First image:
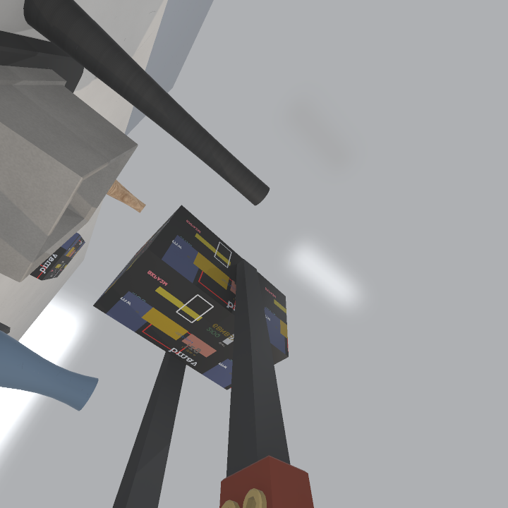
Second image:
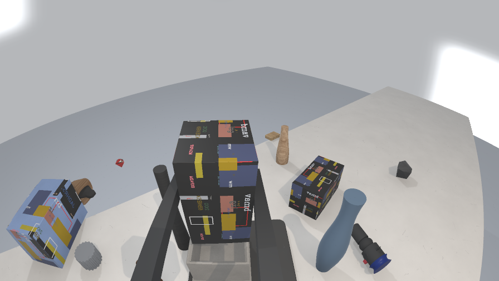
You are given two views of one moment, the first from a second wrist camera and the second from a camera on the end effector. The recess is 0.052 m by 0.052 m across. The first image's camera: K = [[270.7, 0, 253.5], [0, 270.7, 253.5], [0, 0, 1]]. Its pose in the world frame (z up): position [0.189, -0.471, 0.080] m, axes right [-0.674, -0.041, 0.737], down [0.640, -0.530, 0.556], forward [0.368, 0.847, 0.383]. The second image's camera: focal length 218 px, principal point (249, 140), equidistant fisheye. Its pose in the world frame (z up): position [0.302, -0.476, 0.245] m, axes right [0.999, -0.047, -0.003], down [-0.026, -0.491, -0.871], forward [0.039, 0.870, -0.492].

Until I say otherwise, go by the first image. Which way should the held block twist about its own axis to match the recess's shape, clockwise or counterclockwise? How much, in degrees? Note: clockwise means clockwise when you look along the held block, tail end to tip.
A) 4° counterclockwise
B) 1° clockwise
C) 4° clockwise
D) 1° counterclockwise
C

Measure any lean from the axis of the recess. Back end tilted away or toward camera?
toward

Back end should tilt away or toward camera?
away

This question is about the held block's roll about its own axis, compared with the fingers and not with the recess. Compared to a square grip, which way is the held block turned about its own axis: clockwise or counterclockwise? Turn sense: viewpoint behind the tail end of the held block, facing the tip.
counterclockwise

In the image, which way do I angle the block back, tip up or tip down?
Tip down

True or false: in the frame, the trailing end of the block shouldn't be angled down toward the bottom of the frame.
True

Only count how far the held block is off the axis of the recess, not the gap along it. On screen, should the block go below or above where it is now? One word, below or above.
above

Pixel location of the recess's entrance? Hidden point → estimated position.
(86, 206)

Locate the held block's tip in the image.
(140, 251)

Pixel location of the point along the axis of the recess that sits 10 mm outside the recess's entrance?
(105, 218)

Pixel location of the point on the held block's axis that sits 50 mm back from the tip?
(212, 305)

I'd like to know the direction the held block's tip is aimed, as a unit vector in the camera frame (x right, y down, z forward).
[-0.70, -0.63, -0.34]

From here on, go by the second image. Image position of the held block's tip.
(219, 220)

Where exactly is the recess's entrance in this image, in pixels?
(218, 239)

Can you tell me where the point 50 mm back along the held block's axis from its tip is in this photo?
(217, 182)

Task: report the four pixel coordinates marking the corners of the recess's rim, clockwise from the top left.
(196, 219), (243, 219), (245, 260), (190, 259)

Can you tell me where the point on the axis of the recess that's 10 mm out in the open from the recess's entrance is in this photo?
(217, 233)

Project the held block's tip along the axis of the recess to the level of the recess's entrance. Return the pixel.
(222, 240)

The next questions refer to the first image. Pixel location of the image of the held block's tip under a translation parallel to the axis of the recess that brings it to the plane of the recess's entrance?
(80, 214)

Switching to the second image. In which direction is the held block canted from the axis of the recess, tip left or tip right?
left

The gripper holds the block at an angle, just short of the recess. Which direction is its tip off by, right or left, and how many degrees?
Left, 3 degrees
